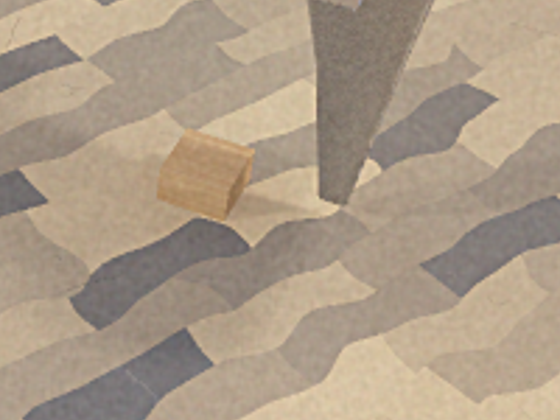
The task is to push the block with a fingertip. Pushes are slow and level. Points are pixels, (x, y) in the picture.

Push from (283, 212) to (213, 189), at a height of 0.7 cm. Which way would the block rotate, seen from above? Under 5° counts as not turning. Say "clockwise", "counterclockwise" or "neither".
clockwise
